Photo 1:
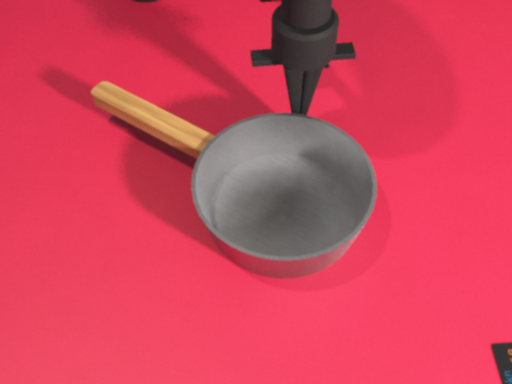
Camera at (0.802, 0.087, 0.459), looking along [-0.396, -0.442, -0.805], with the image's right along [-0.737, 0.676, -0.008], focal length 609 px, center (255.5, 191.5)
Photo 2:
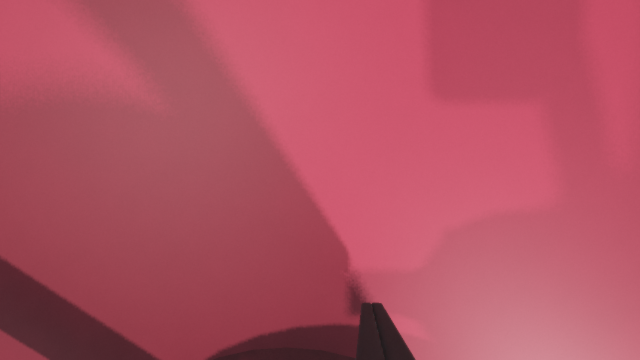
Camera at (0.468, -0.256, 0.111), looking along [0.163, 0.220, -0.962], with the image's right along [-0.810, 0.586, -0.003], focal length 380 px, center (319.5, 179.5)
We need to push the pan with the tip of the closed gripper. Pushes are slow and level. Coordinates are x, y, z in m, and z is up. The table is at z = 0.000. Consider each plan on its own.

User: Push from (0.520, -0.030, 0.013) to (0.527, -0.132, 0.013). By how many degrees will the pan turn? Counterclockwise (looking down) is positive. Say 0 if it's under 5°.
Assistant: 26

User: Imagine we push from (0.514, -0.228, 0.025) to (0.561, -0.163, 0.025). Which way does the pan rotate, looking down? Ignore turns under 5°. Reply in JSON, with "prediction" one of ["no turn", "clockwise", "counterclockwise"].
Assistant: {"prediction": "no turn"}

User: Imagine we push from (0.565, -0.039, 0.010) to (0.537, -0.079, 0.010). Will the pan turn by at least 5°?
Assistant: Yes.

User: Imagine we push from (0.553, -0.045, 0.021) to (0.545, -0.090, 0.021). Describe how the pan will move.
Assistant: It slides, and turns counterclockwise by about 10° (seen from above).

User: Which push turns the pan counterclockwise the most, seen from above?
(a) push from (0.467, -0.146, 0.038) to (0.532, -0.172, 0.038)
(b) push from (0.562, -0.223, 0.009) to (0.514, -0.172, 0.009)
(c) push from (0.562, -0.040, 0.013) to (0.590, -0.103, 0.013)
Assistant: (a)
